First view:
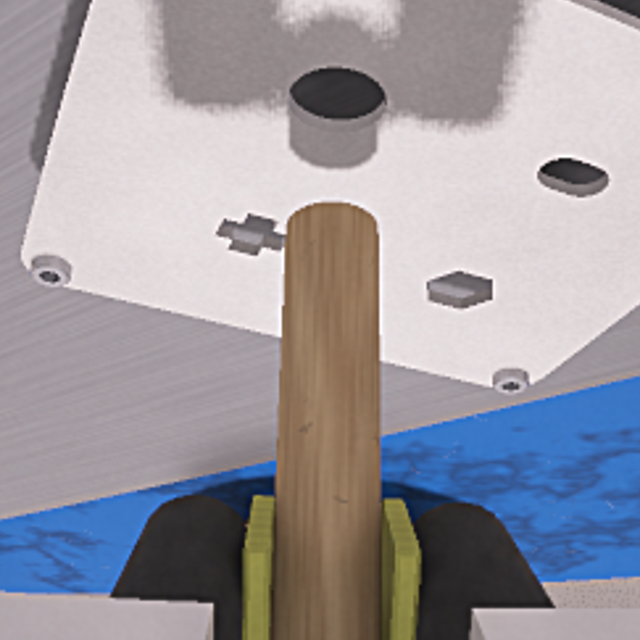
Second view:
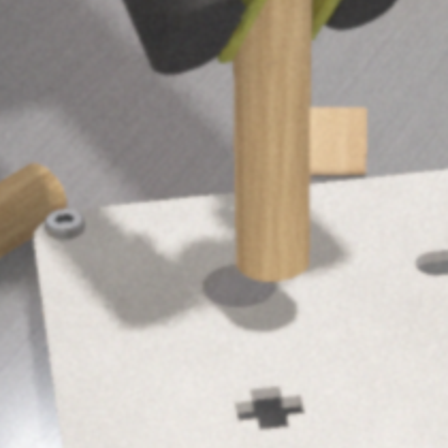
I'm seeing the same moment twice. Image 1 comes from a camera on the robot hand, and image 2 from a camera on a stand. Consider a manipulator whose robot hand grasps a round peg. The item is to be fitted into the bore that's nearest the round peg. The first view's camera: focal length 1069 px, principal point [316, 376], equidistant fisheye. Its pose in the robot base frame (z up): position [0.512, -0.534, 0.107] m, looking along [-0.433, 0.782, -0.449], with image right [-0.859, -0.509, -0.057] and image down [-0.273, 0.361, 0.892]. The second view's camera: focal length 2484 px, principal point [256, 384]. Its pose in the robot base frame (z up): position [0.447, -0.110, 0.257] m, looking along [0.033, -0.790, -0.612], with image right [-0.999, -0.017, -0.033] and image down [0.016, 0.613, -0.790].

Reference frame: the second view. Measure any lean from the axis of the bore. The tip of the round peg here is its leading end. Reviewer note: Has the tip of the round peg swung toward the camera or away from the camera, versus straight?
The tip has swung 1.7° toward the camera.
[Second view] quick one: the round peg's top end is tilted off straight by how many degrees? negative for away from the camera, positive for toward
-1.7°
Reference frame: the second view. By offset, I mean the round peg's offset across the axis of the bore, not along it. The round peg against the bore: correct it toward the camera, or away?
away
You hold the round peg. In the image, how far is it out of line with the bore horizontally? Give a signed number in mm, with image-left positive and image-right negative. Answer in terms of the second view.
-5.5 mm
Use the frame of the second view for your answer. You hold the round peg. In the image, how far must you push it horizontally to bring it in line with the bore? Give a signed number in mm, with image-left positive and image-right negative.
+5.5 mm
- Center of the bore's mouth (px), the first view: [337, 101]
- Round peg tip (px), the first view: [332, 229]
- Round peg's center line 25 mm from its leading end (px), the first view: [329, 405]
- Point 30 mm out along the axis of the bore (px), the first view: [324, 306]
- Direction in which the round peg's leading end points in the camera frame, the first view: [0.02, -0.89, 0.46]
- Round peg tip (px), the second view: [272, 261]
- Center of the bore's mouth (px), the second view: [239, 285]
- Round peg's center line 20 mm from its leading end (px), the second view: [272, 153]
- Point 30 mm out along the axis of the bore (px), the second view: [232, 131]
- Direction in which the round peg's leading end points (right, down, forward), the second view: [0.01, 0.81, 0.59]
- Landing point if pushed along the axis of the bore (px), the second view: [274, 320]
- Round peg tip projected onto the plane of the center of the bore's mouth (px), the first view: [336, 157]
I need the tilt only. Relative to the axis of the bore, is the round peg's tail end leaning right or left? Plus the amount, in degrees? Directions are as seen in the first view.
2.2° right
